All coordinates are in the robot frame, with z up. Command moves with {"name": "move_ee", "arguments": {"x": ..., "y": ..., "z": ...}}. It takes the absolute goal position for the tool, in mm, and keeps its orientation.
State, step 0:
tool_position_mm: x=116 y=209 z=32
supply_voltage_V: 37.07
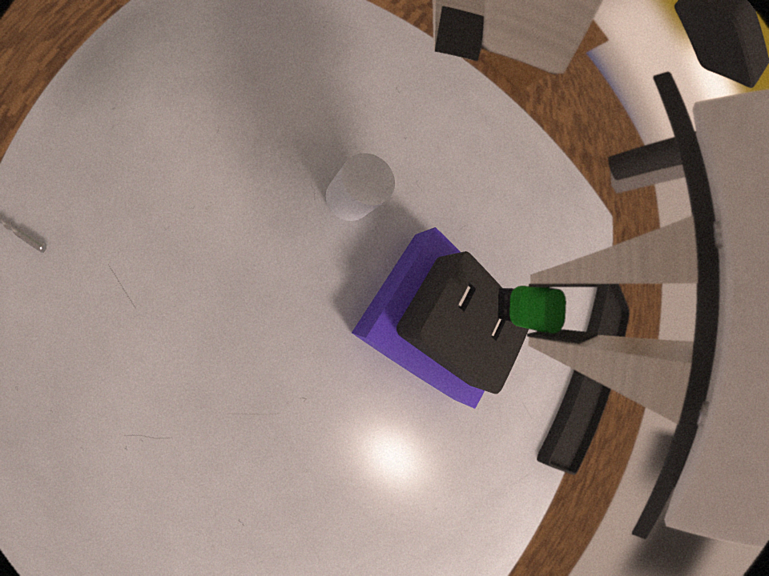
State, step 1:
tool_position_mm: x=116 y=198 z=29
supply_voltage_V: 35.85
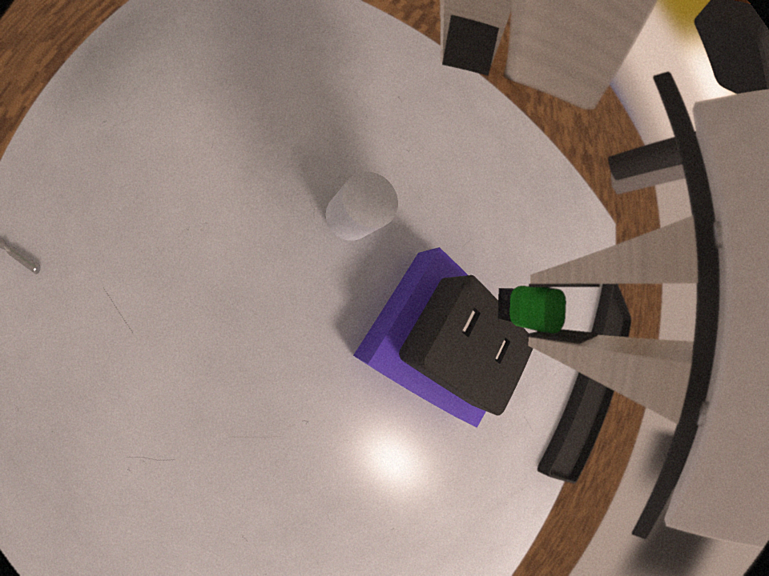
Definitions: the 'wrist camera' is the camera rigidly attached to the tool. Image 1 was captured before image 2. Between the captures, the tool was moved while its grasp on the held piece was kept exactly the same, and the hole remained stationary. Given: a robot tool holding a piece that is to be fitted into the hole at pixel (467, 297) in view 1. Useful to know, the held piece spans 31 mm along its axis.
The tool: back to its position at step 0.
{"name": "move_ee", "arguments": {"x": 116, "y": 209, "z": 32}}

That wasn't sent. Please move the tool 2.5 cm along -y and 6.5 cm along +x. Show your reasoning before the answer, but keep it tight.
Now at x=116 y=198 z=29
Move by x=65 y=-25 z=0
x: 116 + 65 = 181
y: 198 - 25 = 173
z: 29 + 0 = 29
Answer: {"name": "move_ee", "arguments": {"x": 181, "y": 173, "z": 29}}
